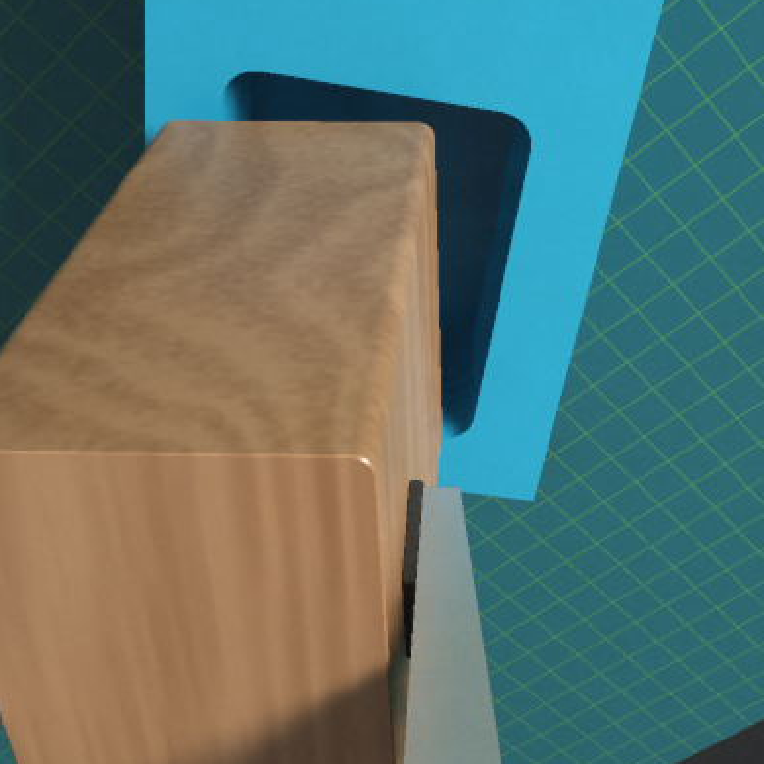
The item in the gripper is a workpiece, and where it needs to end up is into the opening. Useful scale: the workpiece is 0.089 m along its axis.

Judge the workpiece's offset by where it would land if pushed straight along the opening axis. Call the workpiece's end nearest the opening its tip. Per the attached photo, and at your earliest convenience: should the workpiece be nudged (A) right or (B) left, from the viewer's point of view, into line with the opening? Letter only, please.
A
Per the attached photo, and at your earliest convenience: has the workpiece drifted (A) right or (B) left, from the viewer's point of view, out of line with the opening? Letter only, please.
B
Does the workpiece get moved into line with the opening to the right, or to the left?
right
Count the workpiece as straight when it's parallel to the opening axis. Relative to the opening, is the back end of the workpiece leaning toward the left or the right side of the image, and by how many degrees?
Toward the left side, 2 degrees
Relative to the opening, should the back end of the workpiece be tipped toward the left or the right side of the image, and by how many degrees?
Toward the right side, 2 degrees
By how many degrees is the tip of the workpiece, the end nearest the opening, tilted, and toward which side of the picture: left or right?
2° to the right
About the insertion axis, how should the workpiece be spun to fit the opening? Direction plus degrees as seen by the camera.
CW 10°
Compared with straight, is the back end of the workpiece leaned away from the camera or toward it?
Toward the camera
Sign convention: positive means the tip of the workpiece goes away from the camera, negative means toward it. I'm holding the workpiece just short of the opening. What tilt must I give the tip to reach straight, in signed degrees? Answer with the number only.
-3
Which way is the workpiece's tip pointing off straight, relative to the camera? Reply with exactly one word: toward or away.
away
